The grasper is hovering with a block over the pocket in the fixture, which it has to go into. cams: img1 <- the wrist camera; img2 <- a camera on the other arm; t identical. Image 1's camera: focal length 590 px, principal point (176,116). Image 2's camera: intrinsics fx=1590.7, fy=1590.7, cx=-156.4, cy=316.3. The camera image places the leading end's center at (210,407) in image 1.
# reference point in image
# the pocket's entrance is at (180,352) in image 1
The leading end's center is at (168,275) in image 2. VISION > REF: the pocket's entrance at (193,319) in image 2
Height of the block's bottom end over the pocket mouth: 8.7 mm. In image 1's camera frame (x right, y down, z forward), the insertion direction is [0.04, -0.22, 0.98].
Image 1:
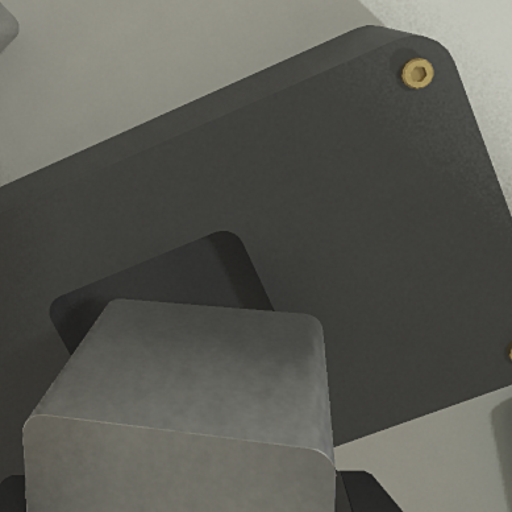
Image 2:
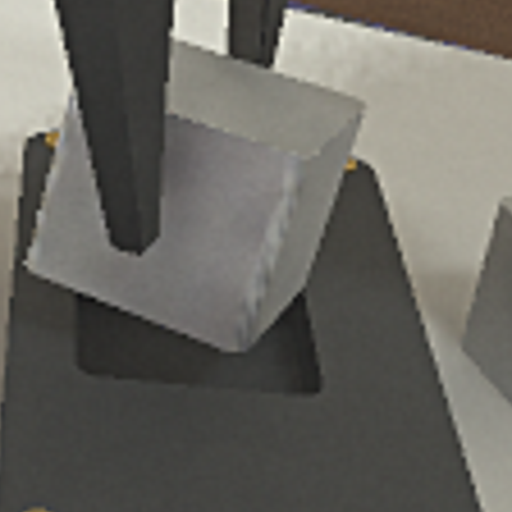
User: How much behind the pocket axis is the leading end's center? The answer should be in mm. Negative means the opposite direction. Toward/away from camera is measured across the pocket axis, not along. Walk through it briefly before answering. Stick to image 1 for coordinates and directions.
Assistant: Image 1: leading end at (210,407), pocket at (180,352)
Image 2: leading end at (168,275), pocket at (193,319)
Let g be the gap along the axis, d the offset away from image 1's camera, and s the offset to the right in image 1
s ≈ 4.7 mm
In image 1 it looks 7.2 mm out along the axis: 0.56 g + 0.83 d - 0.03 s = 7.2
In image 2 it looks 5.5 mm out along the axis: 0.85 g + 0.16 d - 0.51 s = 5.5
Solving: g = 8.7 mm, d = 3.0 mm
So: 3.0
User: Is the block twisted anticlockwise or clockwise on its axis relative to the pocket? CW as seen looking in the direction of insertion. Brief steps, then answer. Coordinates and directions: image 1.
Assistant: Across its leading end, its midline runs from (107,395) to (320,420)
Matched to the pocket, that would run from (116,435) to (312,377)
So it's rolled about 24° clockwise
So: Clockwise
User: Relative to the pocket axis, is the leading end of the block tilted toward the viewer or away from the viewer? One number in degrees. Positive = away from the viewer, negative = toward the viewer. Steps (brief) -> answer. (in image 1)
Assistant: If it were straight, the block would be seen about 39° from end-on
It's seen about 35° from end-on
Its tail end leans 39 - 35 = 4° toward the viewer, so its leading end points away from the viewer
So: 4
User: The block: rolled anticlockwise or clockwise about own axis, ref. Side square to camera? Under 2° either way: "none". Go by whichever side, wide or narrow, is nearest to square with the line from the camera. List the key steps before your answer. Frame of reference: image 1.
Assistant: Across its leading end, its midline runs from (107,395) to (320,420)
Square to the camera, that would run from (109,376) to (317,441)
So it's rolled about 12° anticlockwise
So: Anticlockwise
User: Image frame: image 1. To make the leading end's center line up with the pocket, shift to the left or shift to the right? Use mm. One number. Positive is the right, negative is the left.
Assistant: -4.7
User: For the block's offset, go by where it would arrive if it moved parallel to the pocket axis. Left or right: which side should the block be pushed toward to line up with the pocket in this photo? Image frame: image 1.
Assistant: left
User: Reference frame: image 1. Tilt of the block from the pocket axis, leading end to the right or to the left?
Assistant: Right
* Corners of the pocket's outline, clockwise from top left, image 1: (41,303), (234,224), (316,400), (132,467)
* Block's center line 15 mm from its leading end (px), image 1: (192,483)
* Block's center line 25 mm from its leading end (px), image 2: (219,106)
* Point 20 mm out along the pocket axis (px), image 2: (214,196)
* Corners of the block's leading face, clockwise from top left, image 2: (19,268), (107,205), (308,281), (241,357)
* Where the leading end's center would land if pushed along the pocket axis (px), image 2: (160,327)
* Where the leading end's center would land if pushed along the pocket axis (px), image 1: (209,370)
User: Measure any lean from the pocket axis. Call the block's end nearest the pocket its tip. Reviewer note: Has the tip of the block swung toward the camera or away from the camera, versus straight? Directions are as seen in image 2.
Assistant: The tip has swung 7° toward the camera.
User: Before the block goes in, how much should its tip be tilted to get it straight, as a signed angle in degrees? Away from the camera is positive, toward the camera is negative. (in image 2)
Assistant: +7°
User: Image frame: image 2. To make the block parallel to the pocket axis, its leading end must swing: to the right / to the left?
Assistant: Right
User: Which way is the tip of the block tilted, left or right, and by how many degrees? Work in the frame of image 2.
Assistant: Left, 7 degrees
